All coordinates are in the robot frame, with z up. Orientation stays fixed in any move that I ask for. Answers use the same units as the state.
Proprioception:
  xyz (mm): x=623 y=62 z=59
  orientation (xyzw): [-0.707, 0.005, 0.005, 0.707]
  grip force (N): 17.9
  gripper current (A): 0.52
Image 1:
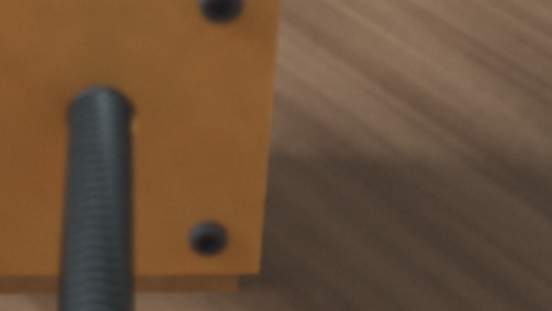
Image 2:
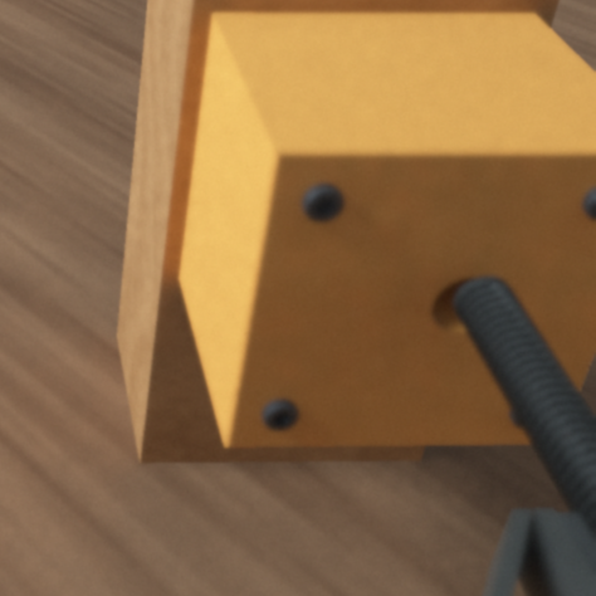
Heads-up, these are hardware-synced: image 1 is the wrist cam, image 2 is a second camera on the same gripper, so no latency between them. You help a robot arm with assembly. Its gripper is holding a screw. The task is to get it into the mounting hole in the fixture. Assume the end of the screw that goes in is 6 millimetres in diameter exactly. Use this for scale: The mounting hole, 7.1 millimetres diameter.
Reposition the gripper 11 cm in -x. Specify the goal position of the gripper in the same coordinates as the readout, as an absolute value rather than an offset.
x=513 y=62 z=59
